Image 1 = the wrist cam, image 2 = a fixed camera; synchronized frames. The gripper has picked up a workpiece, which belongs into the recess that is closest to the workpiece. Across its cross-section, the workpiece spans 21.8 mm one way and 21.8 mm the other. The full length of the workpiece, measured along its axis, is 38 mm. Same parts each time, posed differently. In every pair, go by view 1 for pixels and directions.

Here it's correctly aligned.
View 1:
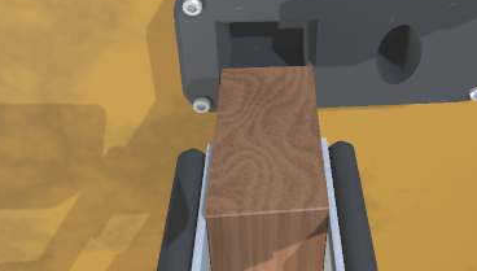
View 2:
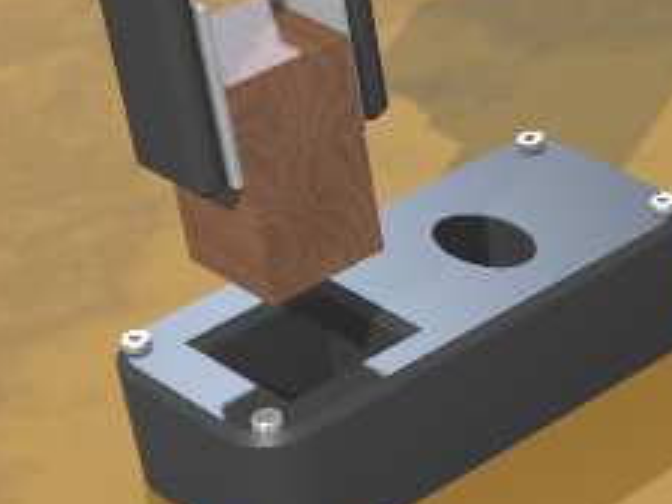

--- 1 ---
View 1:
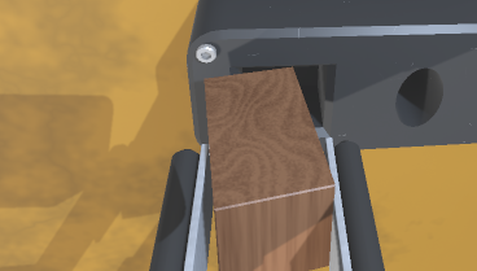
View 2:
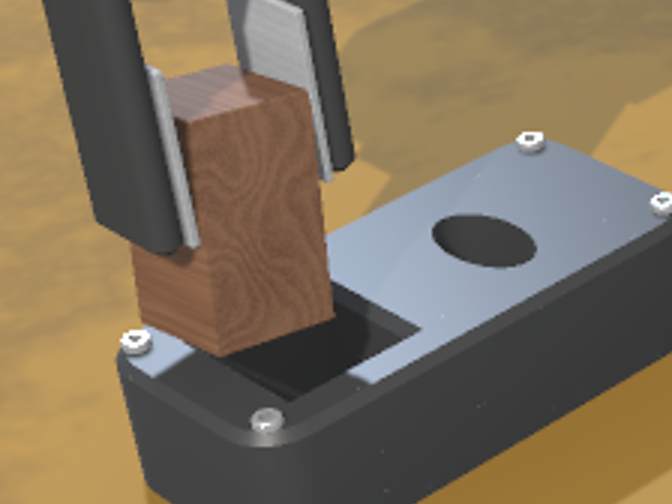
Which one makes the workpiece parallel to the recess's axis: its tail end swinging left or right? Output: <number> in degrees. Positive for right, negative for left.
-9
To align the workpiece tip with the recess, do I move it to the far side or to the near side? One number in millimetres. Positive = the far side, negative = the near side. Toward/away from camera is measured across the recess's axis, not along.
4.6
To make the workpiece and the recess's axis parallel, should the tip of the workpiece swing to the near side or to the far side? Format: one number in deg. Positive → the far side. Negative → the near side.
-6
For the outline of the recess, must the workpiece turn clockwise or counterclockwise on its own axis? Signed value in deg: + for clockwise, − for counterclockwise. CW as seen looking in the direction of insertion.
0

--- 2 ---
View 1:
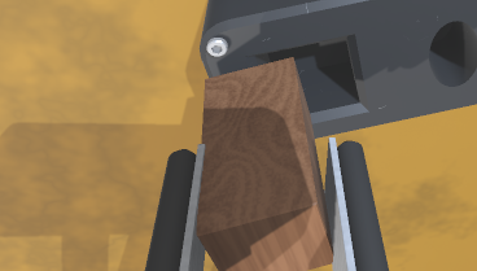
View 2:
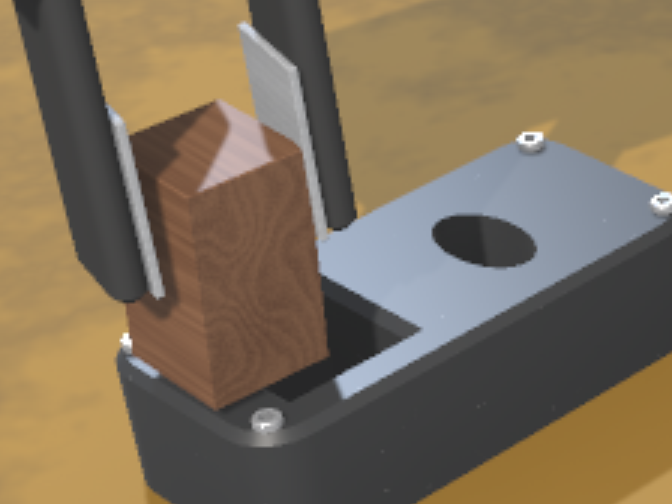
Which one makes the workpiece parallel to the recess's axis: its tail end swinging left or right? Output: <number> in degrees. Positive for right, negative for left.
-3
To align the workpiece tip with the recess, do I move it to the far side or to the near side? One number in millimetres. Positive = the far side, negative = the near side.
-0.8
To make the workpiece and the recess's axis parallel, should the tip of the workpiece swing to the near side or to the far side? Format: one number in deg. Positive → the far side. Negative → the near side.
2
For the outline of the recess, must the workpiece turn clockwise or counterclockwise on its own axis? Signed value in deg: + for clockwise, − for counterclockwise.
0

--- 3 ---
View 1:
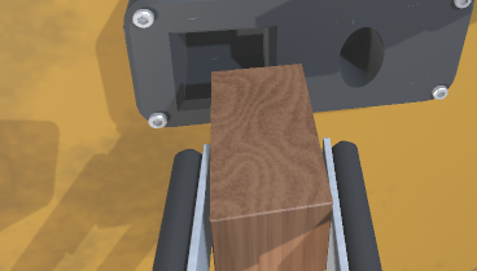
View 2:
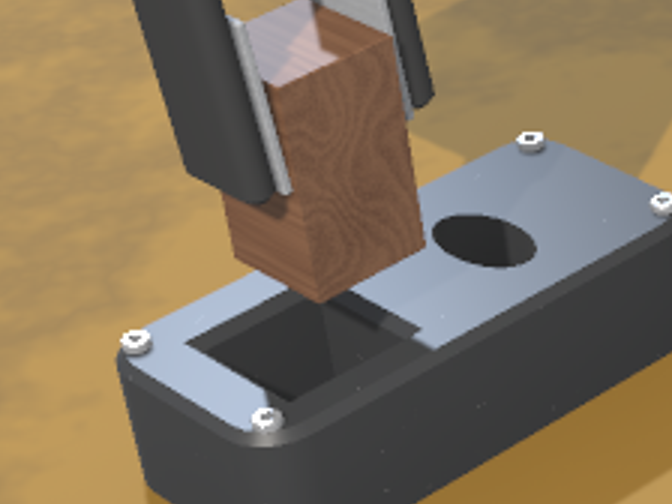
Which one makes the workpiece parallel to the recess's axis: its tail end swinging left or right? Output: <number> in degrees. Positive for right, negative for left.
0
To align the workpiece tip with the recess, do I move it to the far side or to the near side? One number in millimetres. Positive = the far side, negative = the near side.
-0.5
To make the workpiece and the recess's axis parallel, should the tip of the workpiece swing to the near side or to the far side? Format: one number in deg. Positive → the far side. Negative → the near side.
0
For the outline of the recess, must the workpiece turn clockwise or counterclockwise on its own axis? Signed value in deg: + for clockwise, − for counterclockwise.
1
